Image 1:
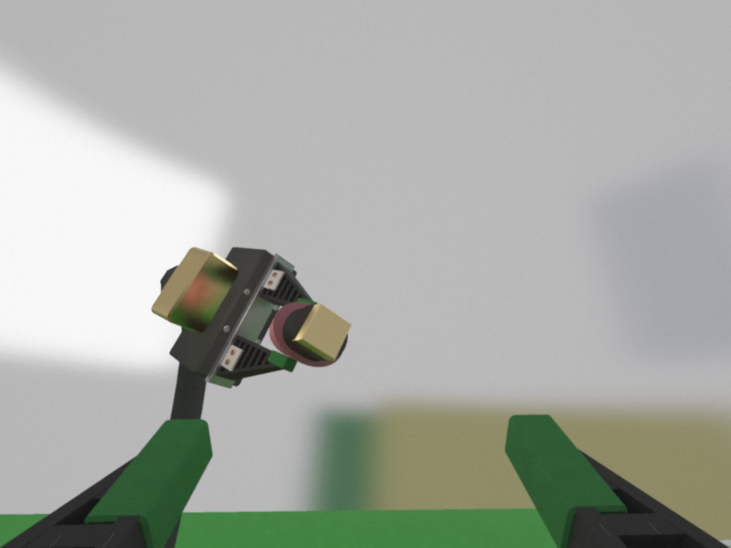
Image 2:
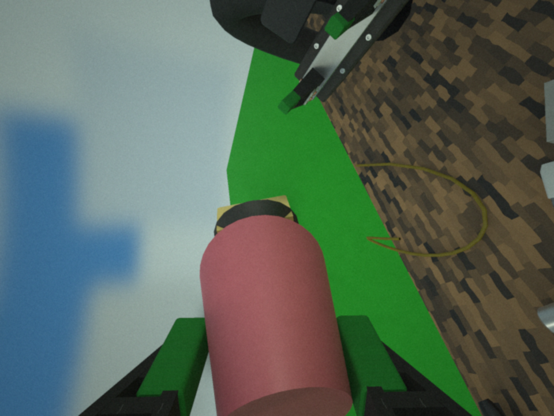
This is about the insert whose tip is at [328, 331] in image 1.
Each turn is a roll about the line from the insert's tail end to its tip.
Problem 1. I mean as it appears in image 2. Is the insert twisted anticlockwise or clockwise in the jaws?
anticlockwise

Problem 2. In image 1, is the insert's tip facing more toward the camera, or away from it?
toward
